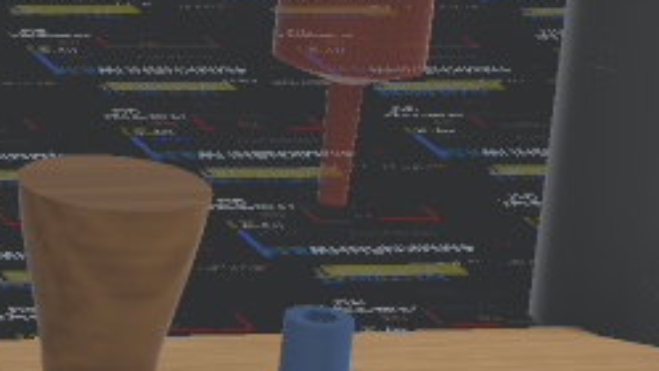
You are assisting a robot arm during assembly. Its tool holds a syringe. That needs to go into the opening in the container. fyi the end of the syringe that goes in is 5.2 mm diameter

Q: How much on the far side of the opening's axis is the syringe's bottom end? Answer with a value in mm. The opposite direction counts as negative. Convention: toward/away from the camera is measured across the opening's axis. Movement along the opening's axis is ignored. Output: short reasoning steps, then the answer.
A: Tip at x=331, y=201, opening at x=319, y=316
Gap along the axis ≈ 18.9 mm
Pushed straight in, it lands at x=317, y=323
Its miss has a component of 7.5 px closer to the camera
Scale that way ≈ 2.04 px/mm
Offset = 7.5 / 2.04 = 3.7 mm
So: -3.7
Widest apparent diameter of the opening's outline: 38 px
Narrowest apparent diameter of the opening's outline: 11 px
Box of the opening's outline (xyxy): [300, 310, 338, 322]
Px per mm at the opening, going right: 6.7
